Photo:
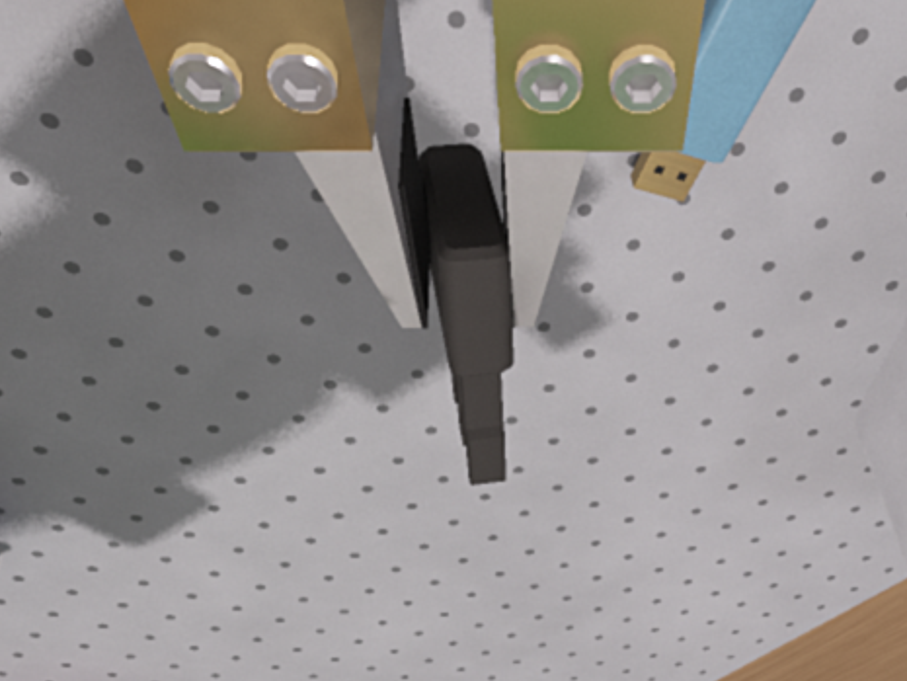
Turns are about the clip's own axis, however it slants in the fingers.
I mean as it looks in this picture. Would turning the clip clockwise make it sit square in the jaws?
Yes
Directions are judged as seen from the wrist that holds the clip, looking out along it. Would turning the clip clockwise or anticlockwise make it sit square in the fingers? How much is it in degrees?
Clockwise, 9°
